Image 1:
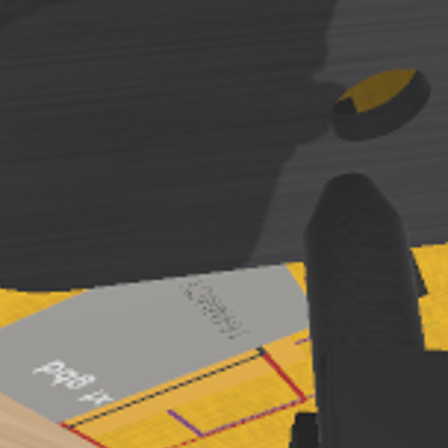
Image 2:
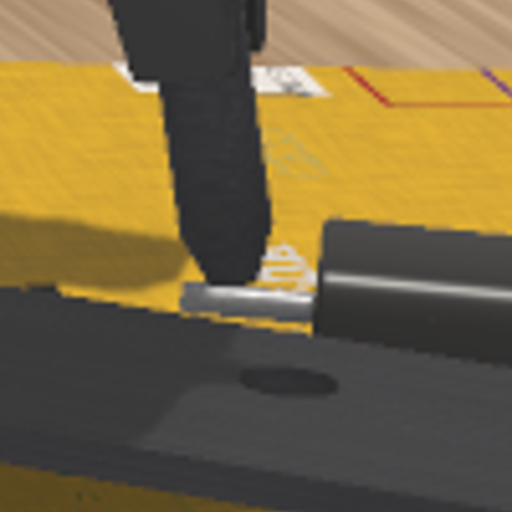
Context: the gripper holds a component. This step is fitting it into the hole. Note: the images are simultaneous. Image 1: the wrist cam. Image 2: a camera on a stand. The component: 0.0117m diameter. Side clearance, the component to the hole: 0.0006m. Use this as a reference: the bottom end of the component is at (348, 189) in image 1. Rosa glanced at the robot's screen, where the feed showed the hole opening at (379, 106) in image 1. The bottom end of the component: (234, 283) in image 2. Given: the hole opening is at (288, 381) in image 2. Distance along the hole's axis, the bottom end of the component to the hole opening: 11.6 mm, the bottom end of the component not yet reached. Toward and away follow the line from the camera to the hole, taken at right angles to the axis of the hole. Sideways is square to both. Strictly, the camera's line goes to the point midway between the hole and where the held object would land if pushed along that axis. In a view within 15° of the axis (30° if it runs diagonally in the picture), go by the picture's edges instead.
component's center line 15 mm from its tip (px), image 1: (360, 293)
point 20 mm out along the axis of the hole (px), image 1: (437, 234)
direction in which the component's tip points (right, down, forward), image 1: [0.07, -0.86, 0.51]
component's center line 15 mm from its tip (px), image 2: (217, 164)
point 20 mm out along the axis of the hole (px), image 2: (303, 226)
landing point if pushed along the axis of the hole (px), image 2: (225, 373)
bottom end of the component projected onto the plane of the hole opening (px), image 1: (318, 117)
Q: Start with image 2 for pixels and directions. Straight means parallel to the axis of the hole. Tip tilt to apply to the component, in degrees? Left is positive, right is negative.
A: +13°
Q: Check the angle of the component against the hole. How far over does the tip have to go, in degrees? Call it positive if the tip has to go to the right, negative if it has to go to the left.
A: -13°
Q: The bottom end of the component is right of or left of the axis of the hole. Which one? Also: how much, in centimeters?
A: left, 0.78 cm
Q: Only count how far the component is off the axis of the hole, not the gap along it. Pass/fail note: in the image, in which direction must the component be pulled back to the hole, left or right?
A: Right
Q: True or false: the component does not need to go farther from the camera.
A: True
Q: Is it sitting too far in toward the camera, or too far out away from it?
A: Too far out away from it
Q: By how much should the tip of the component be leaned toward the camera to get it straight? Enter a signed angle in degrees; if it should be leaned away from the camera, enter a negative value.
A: -5°
